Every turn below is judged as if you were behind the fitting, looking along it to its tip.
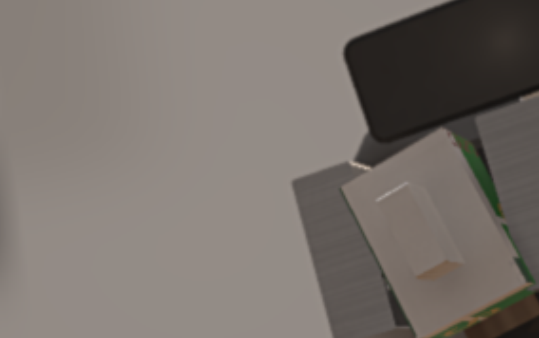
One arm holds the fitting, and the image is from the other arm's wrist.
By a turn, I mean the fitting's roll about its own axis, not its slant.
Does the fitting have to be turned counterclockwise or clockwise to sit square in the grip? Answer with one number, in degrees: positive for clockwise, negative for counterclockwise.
-12
